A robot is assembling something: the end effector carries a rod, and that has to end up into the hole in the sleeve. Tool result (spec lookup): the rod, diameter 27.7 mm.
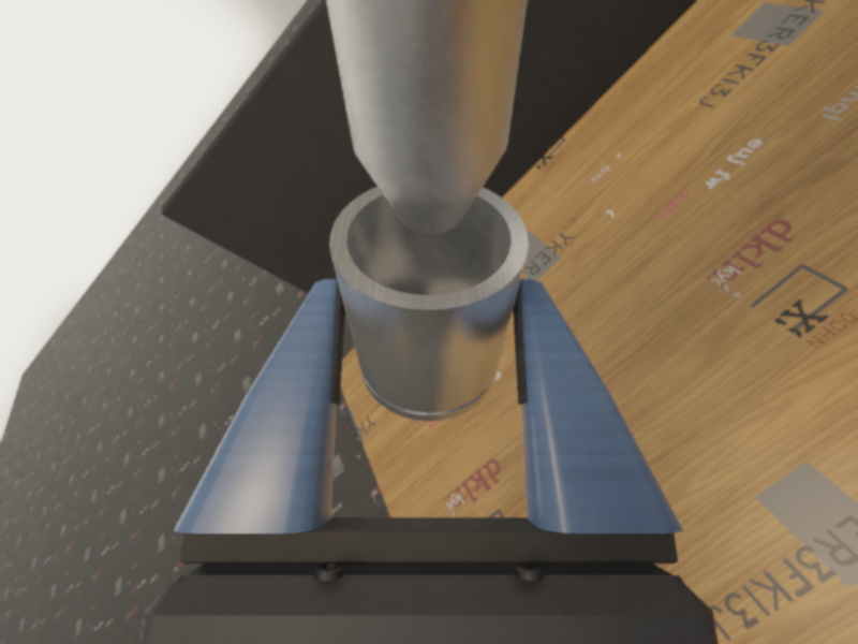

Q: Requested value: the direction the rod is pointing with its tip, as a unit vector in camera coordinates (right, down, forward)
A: [0.02, 0.59, 0.81]

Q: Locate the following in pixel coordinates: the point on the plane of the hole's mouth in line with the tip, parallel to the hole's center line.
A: [431, 213]

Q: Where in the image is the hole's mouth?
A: [428, 233]

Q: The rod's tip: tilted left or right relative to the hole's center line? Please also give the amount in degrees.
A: 1° right

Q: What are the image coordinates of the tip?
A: [431, 211]

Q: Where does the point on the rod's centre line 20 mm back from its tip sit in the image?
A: [429, 118]

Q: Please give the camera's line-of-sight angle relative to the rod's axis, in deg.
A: 51

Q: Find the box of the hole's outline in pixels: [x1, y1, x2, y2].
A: [346, 185, 511, 294]

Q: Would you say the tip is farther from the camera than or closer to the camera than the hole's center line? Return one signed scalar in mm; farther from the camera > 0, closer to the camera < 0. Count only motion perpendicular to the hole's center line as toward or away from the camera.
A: 7

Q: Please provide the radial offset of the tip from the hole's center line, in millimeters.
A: 7
